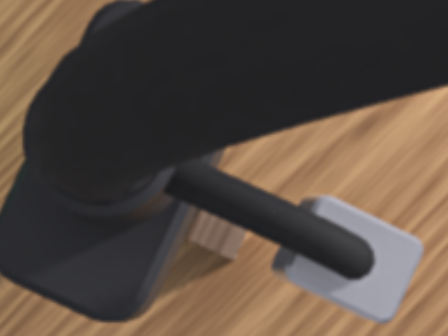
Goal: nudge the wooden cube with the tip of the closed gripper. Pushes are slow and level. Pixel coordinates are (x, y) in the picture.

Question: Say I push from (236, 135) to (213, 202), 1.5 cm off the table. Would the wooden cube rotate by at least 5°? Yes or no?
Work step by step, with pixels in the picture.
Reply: In the picture, it goes mostly down.
The center of mass is at (221, 227).
The push's line passes left of the center of mass.
Pushing down, left of the center of mass, turns it counterclockwise.
Answer: Yes
